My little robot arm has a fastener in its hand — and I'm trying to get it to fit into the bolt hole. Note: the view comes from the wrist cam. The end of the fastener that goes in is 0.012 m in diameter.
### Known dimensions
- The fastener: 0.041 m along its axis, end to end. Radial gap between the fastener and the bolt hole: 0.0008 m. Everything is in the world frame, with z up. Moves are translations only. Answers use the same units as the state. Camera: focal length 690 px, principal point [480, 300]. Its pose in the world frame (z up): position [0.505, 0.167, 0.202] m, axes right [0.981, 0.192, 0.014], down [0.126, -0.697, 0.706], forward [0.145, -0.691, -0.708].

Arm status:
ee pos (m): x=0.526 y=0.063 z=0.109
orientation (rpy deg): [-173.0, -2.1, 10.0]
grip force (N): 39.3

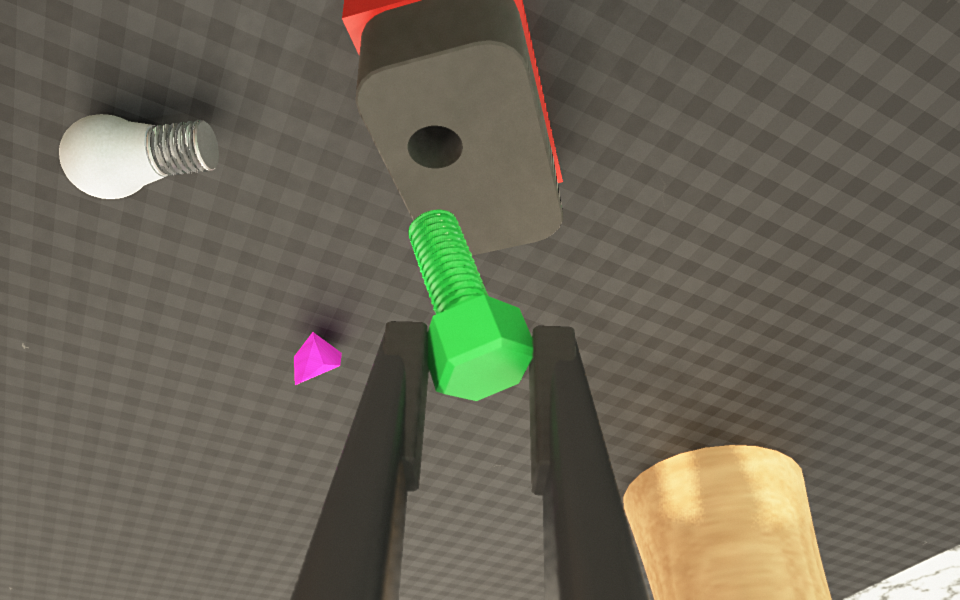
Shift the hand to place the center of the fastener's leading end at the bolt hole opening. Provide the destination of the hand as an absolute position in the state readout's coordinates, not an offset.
x=0.525 y=0.070 z=0.087

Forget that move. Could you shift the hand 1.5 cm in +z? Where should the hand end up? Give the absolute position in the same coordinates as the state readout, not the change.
x=0.526 y=0.063 z=0.124
